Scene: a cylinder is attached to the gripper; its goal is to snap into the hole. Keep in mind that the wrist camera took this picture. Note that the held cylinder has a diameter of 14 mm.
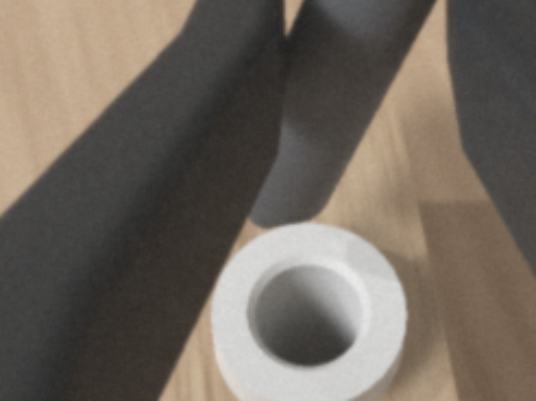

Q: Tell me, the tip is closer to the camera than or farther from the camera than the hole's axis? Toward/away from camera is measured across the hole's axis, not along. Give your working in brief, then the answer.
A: Tip at [263, 214], hole at [308, 310]
Gap along the axis ≈ 10.7 mm
Pushed straight in, it lands at [265, 254]
Its miss has a component of 57.5 px farther from the camera
Scale that way ≈ 6.6 px/mm
Offset = 57.5 / 6.6 = 8.7 mm
Final answer: farther

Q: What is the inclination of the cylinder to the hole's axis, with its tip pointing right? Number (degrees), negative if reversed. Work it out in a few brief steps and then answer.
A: Tip at [263, 214]
30 mm back along its center line: [331, 74]
If it were straight, that would be at [257, 82]
The difference has a component of 74.9 px right
At about 8.24 px/mm, that's 74.9 / 8.24 = 9.1 mm
Its back end leans asin(9.1 / 30) = 18° that way, so its tip points left
Final answer: -18

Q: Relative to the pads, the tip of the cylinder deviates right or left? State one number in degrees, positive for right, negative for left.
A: -21

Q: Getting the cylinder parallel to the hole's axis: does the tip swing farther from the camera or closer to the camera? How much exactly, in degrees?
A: farther, 4°

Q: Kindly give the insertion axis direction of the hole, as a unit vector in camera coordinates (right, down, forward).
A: [0.00, 0.72, 0.70]

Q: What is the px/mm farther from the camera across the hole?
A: 6.8

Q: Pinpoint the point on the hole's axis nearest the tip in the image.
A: [309, 271]
